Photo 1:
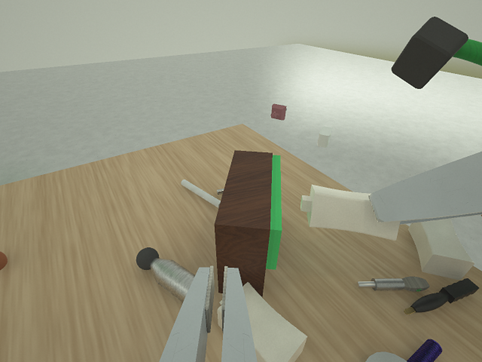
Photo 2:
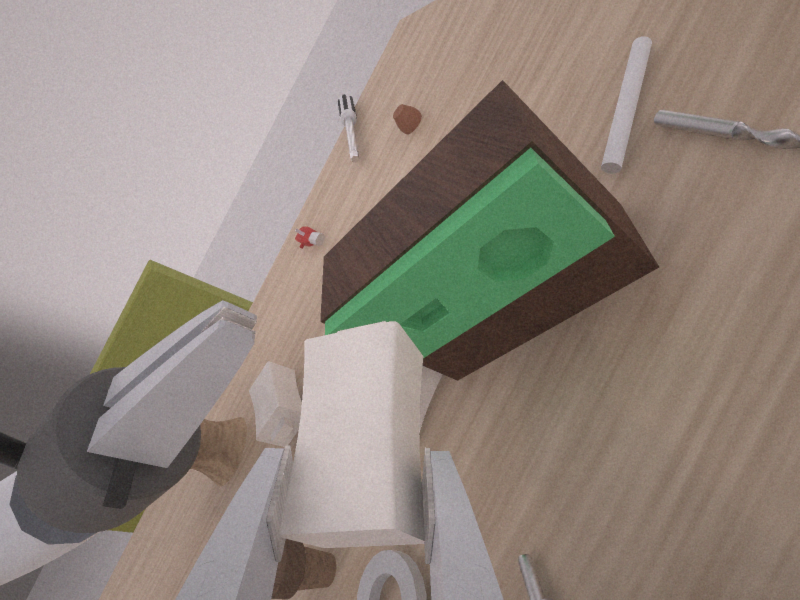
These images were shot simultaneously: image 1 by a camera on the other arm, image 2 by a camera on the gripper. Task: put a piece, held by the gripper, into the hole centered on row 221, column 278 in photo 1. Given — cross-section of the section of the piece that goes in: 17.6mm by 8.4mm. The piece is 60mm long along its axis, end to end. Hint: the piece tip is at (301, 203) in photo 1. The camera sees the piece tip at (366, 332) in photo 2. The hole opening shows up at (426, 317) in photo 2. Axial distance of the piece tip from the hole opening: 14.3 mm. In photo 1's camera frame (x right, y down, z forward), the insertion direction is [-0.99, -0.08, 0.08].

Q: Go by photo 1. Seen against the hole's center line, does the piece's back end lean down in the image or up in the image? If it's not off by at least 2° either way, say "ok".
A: Down
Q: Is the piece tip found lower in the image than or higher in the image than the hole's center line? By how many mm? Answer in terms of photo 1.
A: Higher, 15.3 mm
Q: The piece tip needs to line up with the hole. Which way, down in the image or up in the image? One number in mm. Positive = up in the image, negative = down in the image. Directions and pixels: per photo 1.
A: -15.3
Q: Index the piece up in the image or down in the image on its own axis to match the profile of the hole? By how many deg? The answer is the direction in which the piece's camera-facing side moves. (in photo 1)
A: Down, 26°
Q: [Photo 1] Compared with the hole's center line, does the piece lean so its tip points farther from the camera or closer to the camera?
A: Farther
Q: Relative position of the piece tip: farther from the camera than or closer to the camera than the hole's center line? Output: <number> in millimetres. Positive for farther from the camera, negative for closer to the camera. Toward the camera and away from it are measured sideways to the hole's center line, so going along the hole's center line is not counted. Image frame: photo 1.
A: -20.3
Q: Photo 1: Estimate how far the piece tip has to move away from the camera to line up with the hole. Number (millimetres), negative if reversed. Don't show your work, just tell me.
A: 20.3
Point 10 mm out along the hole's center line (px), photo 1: (290, 222)
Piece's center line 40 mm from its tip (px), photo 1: (359, 211)
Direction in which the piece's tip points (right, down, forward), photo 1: [-0.98, -0.13, 0.17]
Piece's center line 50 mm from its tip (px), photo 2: (357, 496)
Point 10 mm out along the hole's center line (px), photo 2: (429, 340)
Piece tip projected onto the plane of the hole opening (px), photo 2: (365, 298)
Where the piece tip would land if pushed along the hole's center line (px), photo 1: (281, 201)
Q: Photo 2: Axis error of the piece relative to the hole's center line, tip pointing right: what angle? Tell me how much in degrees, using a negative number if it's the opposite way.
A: 5
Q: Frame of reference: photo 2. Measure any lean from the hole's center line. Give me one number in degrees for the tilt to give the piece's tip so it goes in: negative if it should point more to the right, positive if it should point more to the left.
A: +5°
